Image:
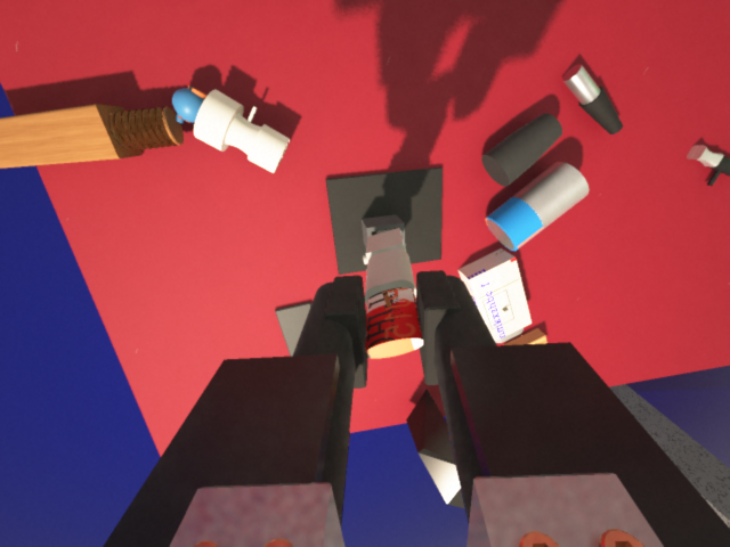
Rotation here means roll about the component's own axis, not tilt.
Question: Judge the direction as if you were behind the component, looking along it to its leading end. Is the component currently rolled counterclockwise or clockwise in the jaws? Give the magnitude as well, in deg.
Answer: counterclockwise, 12.7°
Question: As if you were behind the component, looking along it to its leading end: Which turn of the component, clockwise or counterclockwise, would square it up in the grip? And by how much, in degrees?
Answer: clockwise, 12.7°
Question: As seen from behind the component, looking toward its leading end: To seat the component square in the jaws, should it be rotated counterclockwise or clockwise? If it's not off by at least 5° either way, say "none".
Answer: clockwise
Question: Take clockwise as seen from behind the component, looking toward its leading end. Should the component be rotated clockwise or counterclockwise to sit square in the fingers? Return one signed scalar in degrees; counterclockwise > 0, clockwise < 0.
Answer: -12.7
